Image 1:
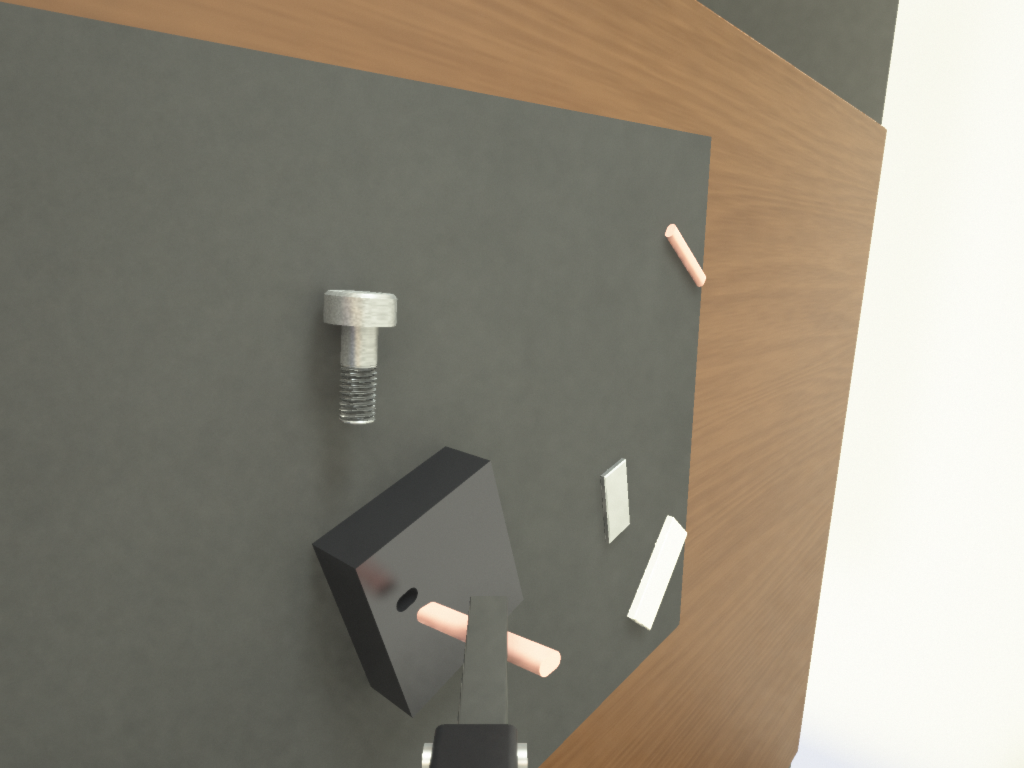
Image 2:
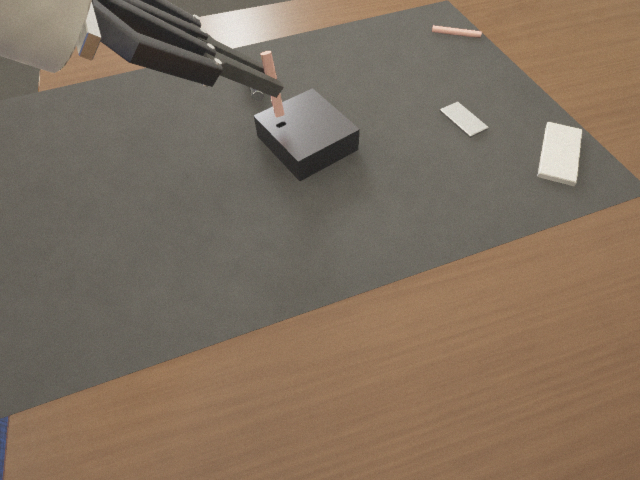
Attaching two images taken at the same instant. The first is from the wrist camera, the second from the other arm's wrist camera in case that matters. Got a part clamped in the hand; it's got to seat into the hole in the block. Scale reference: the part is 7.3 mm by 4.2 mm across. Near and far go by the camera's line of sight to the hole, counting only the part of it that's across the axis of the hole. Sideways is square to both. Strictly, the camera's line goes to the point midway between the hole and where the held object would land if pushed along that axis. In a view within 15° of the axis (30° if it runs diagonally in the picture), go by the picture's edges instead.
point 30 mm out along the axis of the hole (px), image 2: (277, 90)
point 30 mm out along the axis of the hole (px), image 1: (482, 642)

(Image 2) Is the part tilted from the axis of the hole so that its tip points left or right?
right
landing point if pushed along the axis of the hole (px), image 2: (280, 124)

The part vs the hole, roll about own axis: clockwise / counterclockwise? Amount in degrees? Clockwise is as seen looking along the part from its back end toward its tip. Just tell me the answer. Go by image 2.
clockwise, 13°

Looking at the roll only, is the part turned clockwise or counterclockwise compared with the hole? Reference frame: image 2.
clockwise
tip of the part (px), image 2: (279, 115)
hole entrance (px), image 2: (281, 124)

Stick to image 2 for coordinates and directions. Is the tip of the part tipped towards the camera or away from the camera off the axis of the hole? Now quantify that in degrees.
towards, 9°

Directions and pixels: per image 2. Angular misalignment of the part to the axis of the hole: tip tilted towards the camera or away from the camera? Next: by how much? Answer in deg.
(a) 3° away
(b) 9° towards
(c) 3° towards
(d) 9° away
b
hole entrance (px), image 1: (407, 599)

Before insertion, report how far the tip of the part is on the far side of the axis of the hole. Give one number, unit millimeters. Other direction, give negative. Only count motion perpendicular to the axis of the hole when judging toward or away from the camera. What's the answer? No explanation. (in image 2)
-0.1
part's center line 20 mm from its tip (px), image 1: (474, 632)

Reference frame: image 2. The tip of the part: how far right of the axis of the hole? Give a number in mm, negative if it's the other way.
-0.2
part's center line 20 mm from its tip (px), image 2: (274, 89)
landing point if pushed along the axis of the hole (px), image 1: (406, 600)
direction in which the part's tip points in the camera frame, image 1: [-0.70, -0.01, 0.71]
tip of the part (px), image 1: (427, 612)

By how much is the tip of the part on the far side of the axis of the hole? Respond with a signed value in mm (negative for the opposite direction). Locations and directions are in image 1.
-0.1
